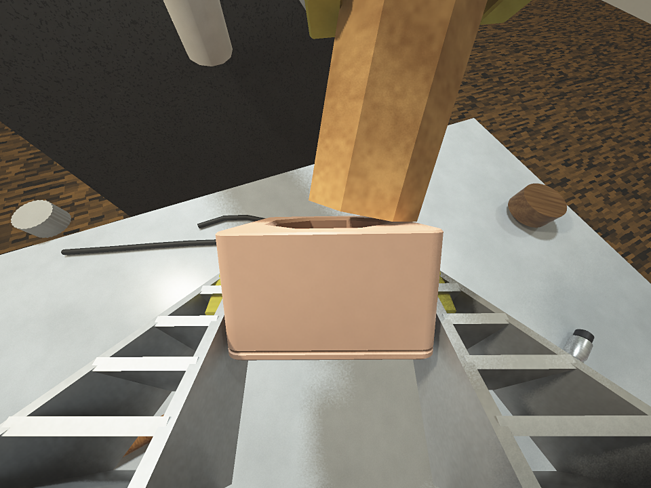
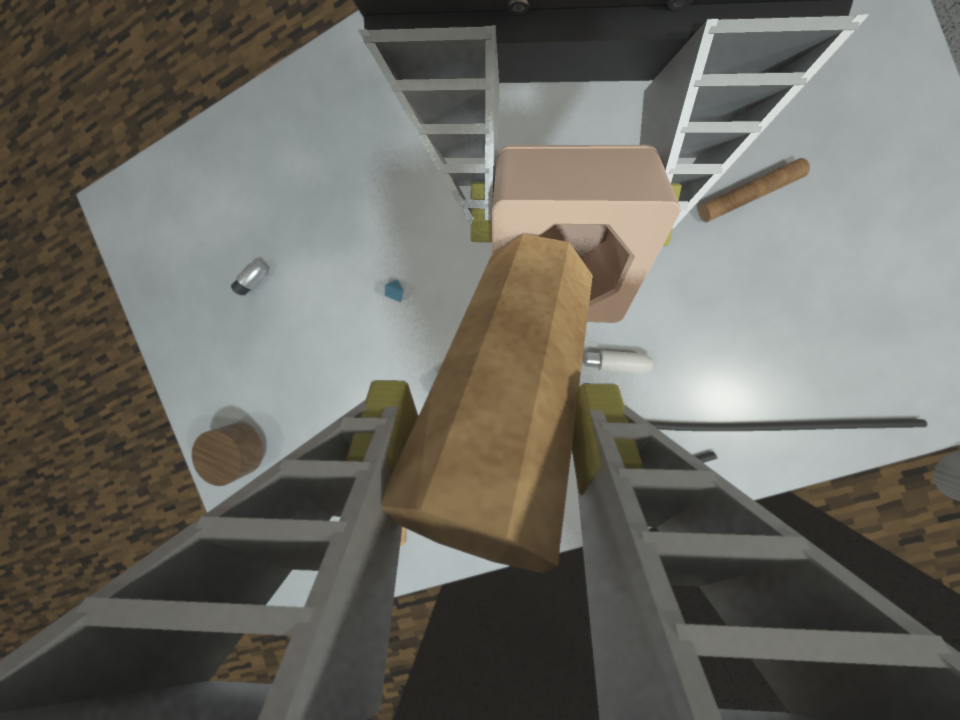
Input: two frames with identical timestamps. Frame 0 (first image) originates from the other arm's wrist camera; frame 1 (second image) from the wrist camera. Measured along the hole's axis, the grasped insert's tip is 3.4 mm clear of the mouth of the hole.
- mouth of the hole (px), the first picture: (328, 221)
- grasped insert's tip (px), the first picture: (360, 207)
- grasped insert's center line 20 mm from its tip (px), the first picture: (380, 125)
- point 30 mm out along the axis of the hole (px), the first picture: (326, 97)
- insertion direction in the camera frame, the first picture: [0.02, 0.98, 0.19]
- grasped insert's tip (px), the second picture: (537, 282)
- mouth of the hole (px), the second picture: (568, 273)
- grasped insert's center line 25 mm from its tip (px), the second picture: (518, 350)
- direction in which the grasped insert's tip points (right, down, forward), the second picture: [0.28, -0.76, 0.59]
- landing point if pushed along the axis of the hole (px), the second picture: (536, 273)
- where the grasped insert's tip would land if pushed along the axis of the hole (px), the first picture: (360, 220)

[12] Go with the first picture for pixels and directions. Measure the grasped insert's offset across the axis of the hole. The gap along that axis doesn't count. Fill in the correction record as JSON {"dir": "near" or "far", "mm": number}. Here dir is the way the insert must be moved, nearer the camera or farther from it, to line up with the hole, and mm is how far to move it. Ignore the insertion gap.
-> {"dir": "near", "mm": 0.9}

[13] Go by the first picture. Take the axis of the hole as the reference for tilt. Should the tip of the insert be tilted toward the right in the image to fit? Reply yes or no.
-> yes

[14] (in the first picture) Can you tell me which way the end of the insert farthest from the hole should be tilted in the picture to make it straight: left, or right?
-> Left

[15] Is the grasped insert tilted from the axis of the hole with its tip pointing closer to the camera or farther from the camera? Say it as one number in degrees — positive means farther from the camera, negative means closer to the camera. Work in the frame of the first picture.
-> +6

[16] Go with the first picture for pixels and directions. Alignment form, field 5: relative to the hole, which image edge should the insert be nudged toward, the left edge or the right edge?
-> Left edge

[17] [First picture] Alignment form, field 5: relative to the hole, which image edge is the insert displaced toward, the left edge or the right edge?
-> Right edge
